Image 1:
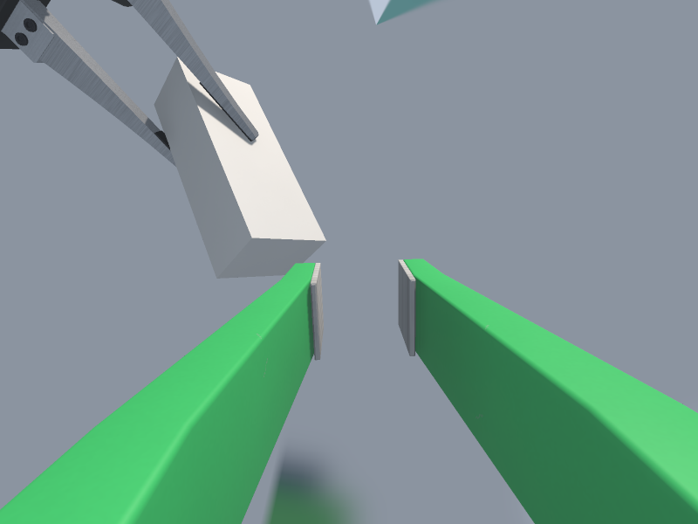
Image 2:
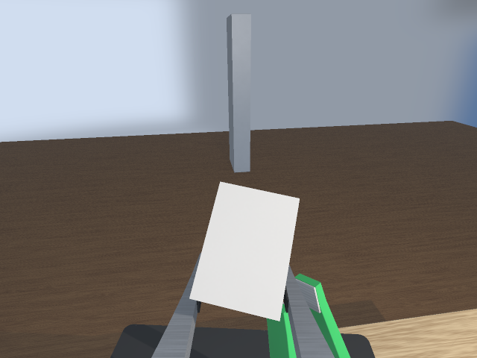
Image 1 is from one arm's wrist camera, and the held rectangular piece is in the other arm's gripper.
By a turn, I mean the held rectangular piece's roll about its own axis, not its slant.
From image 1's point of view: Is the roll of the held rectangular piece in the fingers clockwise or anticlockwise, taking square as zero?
Anticlockwise

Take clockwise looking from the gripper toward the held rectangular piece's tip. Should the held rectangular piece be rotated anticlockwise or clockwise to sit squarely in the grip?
Anticlockwise

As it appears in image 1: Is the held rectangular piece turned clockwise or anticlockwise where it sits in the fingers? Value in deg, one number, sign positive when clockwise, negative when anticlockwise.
-13

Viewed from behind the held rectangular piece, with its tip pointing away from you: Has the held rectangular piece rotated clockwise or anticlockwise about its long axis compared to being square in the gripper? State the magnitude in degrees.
Clockwise, 13°
